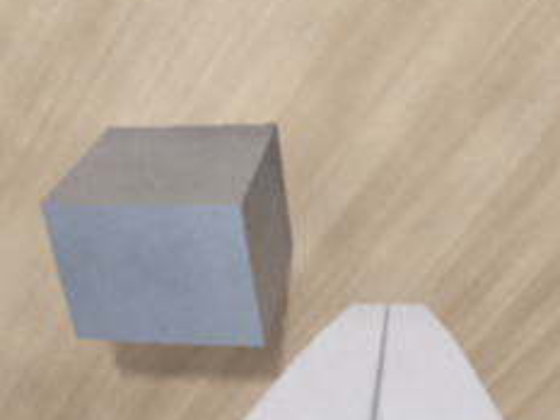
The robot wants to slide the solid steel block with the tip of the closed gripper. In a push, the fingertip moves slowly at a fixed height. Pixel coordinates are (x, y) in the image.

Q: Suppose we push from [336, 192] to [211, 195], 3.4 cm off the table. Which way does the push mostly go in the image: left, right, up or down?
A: left

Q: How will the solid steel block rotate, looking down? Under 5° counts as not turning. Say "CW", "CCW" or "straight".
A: CCW
